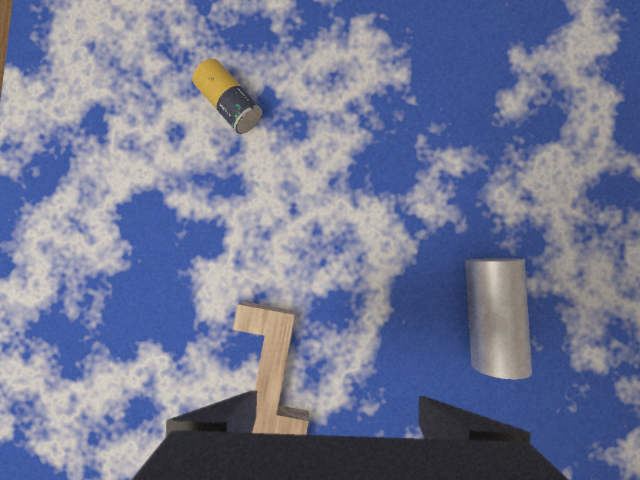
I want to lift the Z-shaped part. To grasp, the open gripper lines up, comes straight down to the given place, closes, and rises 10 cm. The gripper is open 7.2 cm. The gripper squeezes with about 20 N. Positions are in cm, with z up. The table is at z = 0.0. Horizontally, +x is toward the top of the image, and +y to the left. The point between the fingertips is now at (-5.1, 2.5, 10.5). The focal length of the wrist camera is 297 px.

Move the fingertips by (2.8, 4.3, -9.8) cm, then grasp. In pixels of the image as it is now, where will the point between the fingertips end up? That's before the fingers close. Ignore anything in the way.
(274, 302)

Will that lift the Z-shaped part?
No
